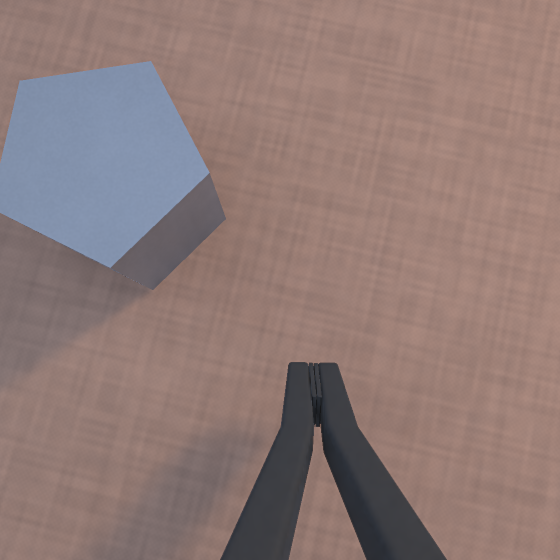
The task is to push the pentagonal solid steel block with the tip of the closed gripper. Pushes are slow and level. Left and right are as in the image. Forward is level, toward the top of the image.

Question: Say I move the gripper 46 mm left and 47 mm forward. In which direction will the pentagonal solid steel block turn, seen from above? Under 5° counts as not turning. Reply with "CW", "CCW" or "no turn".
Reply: no turn
